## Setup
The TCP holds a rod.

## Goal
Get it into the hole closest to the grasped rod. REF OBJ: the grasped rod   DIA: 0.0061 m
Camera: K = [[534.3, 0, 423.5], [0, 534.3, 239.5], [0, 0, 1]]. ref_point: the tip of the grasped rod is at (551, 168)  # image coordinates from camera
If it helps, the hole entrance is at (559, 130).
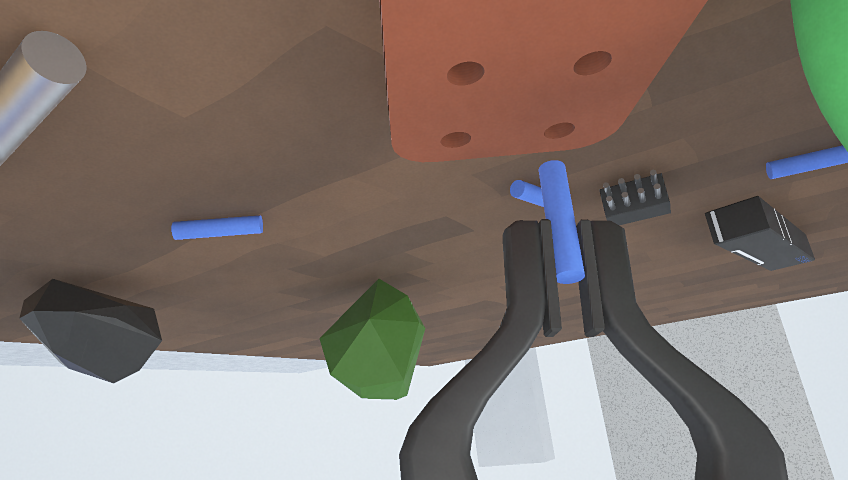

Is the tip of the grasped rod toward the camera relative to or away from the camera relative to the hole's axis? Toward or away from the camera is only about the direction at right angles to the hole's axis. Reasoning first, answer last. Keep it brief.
Tip at (551, 168), hole at (559, 130)
Gap along the axis ≈ 7.7 mm
Pushed straight in, it lands at (545, 139)
Its miss has a component of 5.2 px away from the camera
Scale that way ≈ 2.01 px/mm
Offset = 5.2 / 2.01 = 2.6 mm
Final answer: Away
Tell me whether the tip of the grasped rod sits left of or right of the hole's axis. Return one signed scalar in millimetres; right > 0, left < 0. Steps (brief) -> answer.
Tip at (551, 168), hole at (559, 130)
Gap along the axis ≈ 7.7 mm
Pushed straight in, it lands at (545, 139)
Its miss has a component of 15.2 px left
Scale that way ≈ 4.45 px/mm
Offset = 15.2 / 4.45 = 3.4 mm
Final answer: -3.4
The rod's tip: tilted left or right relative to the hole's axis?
Right
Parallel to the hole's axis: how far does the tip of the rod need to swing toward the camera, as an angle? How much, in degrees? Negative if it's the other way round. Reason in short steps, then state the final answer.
If it were straight, the rod would be seen about 66° from end-on
It's seen about 52° from end-on
Its rear end leans 66 - 52 = 14° toward the camera, so its tip points away from the camera
Final answer: 14
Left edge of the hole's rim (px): (544, 134)
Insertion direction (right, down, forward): [-0.11, -0.94, 0.33]
